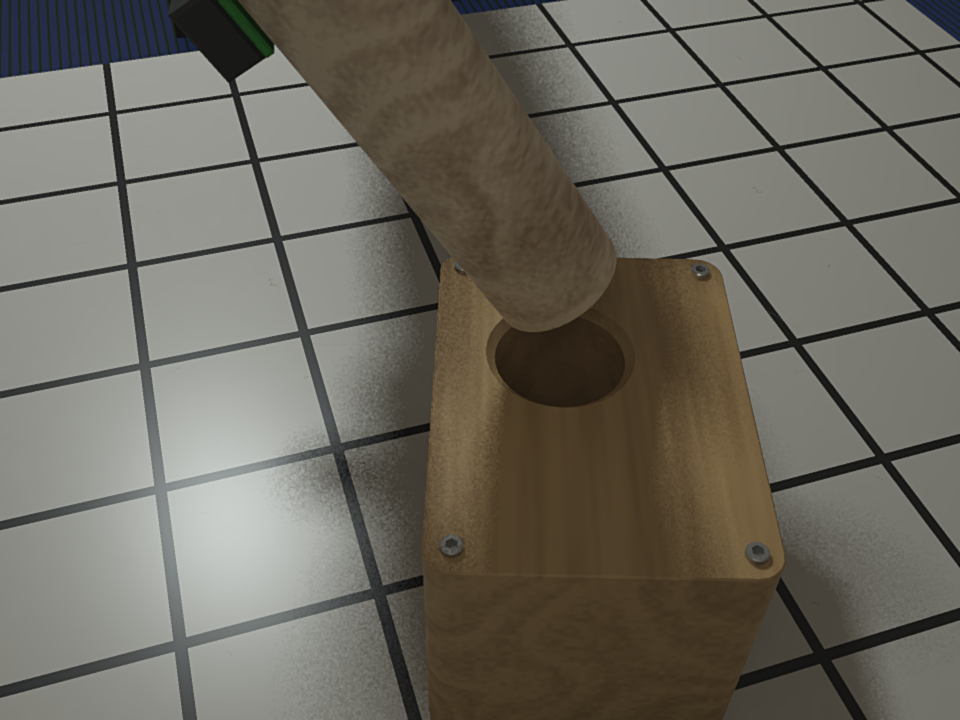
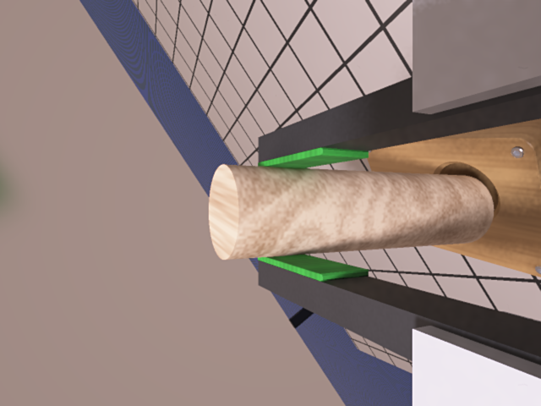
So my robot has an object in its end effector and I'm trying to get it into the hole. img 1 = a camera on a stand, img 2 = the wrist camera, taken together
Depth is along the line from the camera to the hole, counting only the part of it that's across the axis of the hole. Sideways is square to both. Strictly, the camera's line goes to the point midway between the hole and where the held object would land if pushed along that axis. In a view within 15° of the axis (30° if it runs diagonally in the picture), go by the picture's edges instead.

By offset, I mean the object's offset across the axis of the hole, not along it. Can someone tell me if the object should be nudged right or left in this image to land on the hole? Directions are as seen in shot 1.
It should be nudged right.
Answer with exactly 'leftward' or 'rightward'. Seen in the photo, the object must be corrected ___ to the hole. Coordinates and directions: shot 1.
rightward
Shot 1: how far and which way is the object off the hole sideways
2 mm left
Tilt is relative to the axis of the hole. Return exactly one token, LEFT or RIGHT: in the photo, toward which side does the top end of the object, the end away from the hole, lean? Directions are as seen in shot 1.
LEFT
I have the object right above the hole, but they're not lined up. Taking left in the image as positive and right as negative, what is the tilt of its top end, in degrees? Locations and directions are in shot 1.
31°
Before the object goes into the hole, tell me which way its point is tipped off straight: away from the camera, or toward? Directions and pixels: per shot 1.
Away
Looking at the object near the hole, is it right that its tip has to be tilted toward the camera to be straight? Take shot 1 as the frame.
Yes
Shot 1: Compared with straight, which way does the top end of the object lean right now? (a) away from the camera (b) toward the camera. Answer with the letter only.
b
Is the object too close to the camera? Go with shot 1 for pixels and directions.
No.
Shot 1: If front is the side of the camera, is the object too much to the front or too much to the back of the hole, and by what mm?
Too much to the back, 8 mm.
